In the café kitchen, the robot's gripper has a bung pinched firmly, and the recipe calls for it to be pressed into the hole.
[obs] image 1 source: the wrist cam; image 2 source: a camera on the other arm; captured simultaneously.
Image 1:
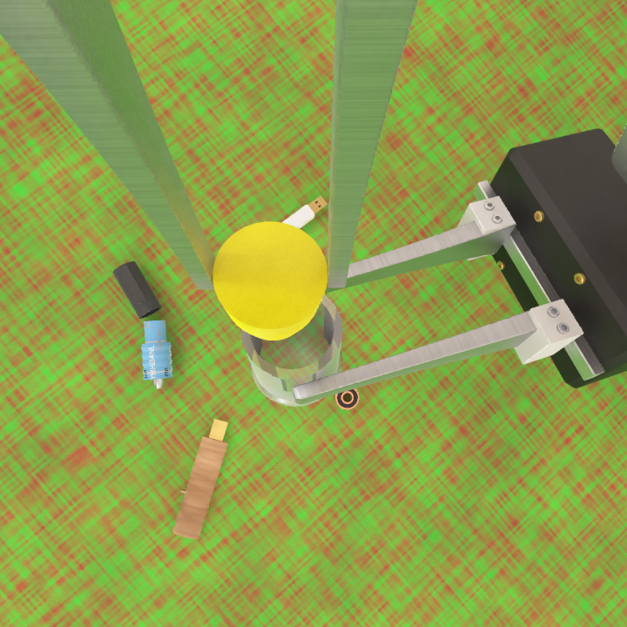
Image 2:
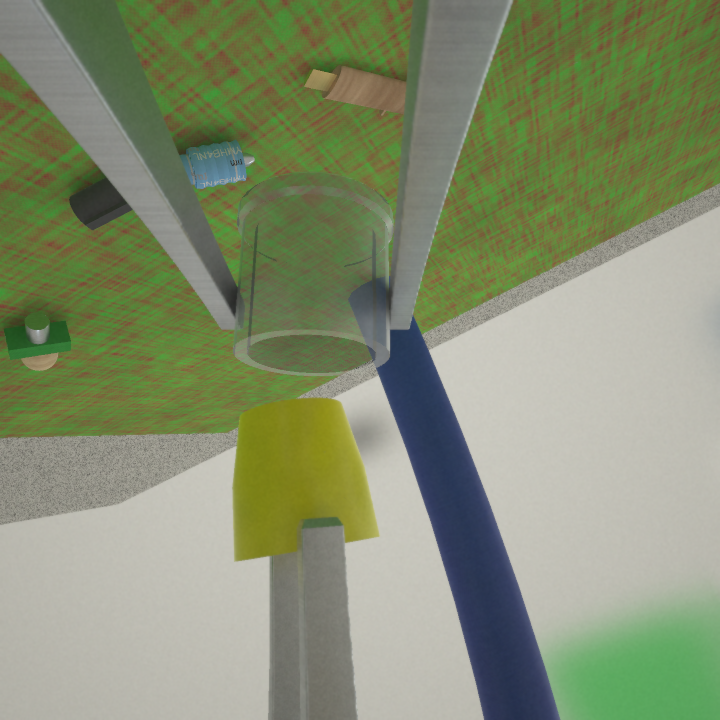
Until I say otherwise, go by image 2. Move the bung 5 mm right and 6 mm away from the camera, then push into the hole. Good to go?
No. That move goes the wrong way. Swing the bung's back end 9° left and 2° away from the camera, pivoting on its leading end. Shift the bung 5 mm right and 6 mm toward the camera. Then push it straight in.
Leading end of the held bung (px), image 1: (273, 305)
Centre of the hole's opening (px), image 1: (291, 329)
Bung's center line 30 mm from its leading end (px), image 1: (271, 278)
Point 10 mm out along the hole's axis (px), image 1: (290, 319)
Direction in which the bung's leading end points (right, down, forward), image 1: [-0.07, 0.28, 0.96]
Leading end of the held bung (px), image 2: (291, 412)
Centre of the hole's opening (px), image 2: (312, 356)
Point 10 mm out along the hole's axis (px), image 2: (311, 392)
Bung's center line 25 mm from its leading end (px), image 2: (303, 508)
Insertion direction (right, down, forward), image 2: [0.00, -0.96, 0.29]
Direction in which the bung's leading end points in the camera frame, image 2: [-0.16, -0.94, 0.31]
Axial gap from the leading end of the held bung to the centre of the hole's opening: 14 mm
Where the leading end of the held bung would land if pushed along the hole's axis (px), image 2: (293, 361)
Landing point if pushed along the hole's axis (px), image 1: (276, 320)
